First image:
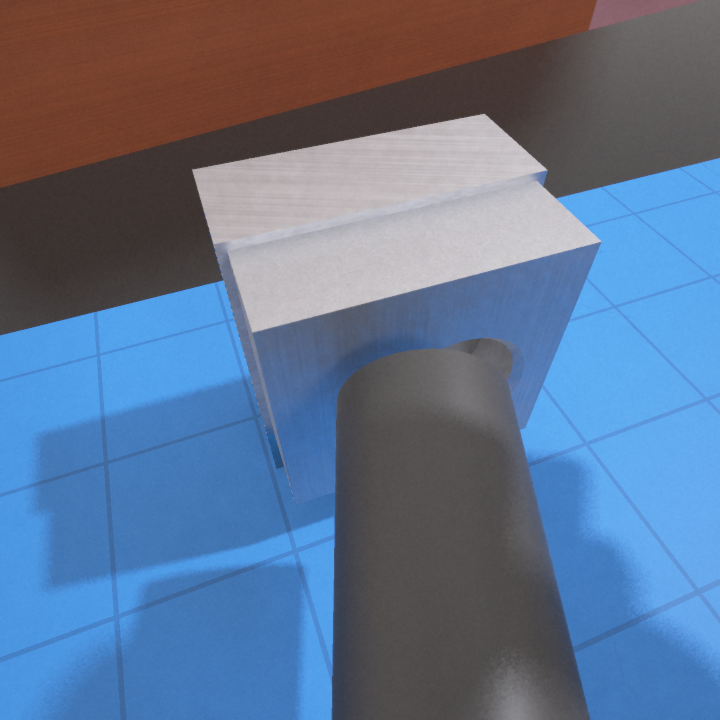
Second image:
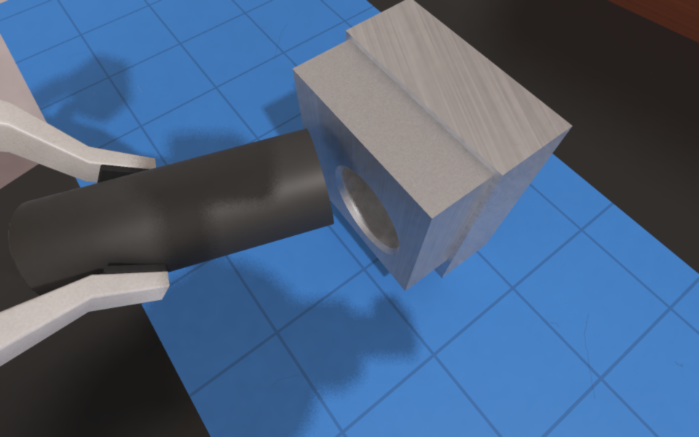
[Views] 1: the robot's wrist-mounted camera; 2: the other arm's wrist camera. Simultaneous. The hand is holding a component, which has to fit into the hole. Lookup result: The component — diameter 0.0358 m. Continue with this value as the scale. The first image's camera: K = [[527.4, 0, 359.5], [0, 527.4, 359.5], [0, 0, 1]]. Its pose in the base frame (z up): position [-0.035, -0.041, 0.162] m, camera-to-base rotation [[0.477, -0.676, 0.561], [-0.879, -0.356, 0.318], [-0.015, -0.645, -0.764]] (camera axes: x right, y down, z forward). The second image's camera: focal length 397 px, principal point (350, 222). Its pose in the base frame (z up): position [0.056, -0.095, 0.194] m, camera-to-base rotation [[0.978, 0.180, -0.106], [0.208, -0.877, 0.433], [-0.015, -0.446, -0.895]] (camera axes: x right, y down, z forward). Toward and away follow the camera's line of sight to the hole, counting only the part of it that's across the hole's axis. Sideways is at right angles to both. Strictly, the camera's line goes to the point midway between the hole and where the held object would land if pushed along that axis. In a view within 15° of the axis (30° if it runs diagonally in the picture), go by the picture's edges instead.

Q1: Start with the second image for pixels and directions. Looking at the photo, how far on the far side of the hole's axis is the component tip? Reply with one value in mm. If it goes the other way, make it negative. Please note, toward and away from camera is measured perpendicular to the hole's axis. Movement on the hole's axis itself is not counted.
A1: -10.3
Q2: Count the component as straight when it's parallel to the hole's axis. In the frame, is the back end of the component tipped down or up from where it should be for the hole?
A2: up
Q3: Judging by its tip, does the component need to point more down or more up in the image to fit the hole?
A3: up
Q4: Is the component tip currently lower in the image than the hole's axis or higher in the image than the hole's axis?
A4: higher
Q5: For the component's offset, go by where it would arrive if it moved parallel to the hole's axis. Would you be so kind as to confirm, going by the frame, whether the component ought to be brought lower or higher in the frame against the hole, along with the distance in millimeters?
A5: Lower, 20.3 mm
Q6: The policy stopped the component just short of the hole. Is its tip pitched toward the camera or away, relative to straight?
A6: Its tip is pitched toward the camera.
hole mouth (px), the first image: (448, 397)
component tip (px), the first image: (422, 404)
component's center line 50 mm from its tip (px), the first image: (452, 683)
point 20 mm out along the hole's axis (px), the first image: (487, 464)
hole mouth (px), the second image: (365, 211)
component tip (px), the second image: (319, 177)
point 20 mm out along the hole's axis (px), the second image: (324, 238)
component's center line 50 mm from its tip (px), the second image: (182, 215)
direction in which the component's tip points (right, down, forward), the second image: [0.95, -0.28, 0.11]
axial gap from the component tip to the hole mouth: 10.9 mm
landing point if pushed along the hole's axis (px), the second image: (344, 162)
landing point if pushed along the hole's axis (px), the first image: (402, 366)
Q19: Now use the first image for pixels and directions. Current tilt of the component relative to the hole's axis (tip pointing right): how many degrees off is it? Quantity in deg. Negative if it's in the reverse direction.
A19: 18
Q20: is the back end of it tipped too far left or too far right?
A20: left
